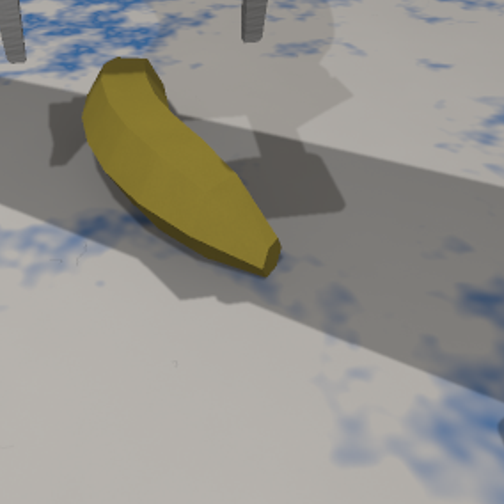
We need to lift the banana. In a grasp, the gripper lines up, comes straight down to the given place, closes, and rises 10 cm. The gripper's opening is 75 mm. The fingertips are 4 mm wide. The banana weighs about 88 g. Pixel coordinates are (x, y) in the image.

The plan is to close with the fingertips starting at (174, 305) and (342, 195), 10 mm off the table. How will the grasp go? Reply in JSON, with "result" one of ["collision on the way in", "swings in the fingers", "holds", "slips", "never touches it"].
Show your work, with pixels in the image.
Way in: clear.
The fingers overlap it by 3 mm from their tips.
They meet a corner or a slope.
That's too steep for friction to hold.
Answer: {"result": "slips"}
